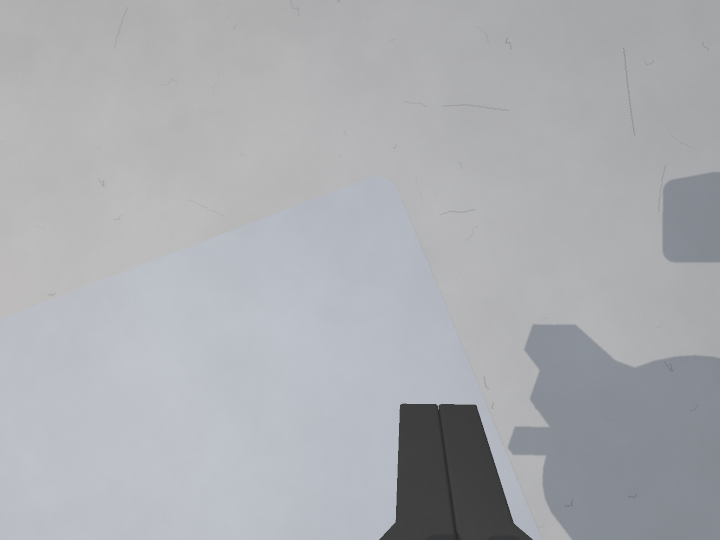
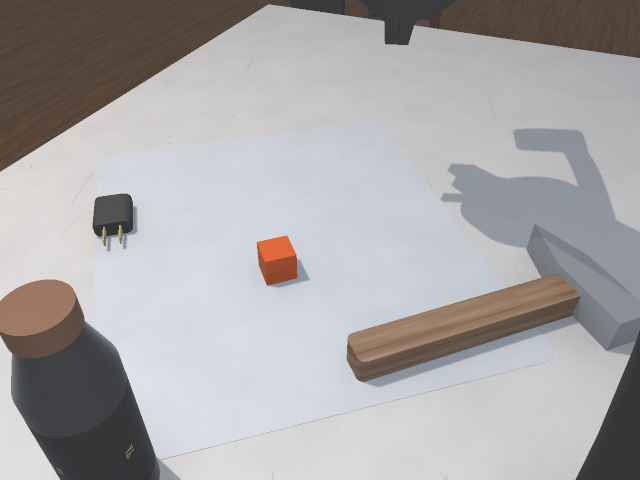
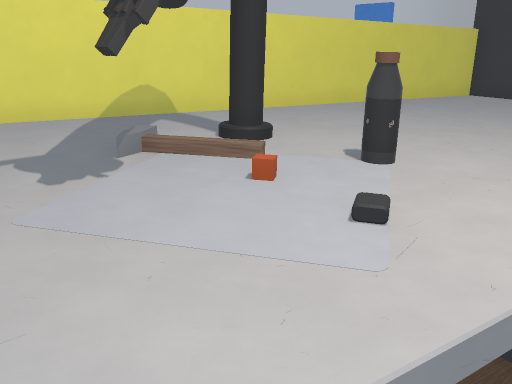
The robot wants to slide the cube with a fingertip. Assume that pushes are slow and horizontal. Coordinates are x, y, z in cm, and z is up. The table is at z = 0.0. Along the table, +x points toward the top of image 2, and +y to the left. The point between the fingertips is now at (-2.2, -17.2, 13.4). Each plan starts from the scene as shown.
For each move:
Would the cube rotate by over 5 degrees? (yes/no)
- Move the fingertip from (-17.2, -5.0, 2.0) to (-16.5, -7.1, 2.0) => yes
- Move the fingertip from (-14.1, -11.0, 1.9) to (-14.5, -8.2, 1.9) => yes
